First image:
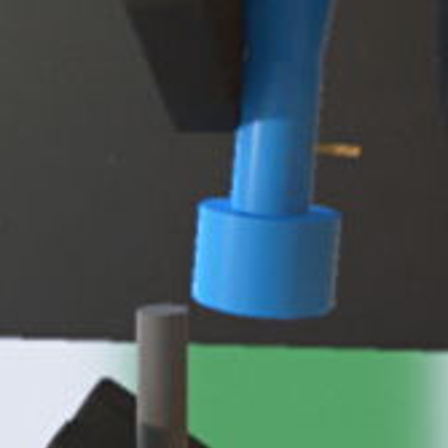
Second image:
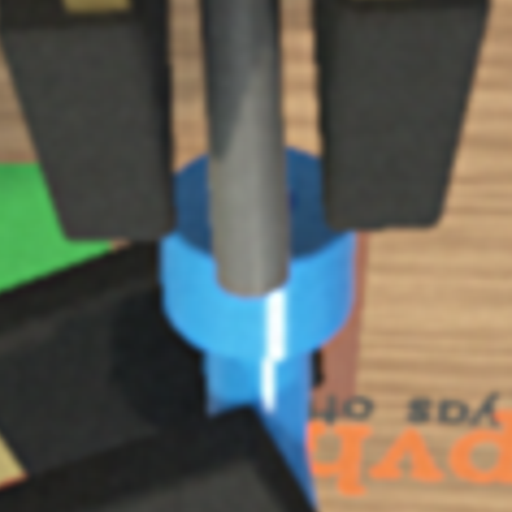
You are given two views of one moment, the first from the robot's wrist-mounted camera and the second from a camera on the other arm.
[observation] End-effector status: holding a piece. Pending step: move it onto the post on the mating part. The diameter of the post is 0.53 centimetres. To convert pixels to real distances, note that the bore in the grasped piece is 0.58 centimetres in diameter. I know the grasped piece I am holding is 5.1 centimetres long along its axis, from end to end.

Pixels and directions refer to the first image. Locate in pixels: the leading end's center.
(262,301)
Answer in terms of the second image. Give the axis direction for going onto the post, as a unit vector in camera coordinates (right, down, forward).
[-0.09, -0.83, -0.55]
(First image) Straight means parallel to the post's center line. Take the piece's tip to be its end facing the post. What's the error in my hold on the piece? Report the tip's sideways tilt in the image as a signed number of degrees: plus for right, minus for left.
-4.9°
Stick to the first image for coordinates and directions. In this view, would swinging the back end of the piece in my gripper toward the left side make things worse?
No
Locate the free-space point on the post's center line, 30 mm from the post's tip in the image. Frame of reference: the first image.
(163,23)
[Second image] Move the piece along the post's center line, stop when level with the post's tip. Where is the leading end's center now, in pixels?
(257,191)
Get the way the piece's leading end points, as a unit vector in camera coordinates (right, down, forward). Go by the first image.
[-0.09, 1.00, 0.02]
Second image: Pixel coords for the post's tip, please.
(252,276)
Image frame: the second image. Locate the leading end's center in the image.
(258,200)
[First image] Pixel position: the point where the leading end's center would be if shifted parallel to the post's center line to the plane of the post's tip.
(262,309)
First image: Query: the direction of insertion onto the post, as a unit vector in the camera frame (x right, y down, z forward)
[0.00, 1.00, -0.02]
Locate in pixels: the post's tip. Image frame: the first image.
(162,309)
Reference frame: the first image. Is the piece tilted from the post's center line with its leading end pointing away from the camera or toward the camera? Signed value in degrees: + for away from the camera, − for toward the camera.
2.3
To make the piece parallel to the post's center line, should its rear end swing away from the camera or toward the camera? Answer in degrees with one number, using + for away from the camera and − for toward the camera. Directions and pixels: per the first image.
2.3
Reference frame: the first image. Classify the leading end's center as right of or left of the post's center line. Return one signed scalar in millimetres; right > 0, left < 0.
10.5
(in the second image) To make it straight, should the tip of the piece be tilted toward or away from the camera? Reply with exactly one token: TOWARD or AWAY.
AWAY
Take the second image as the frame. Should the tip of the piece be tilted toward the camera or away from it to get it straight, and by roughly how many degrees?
Away from the camera, 5.1°
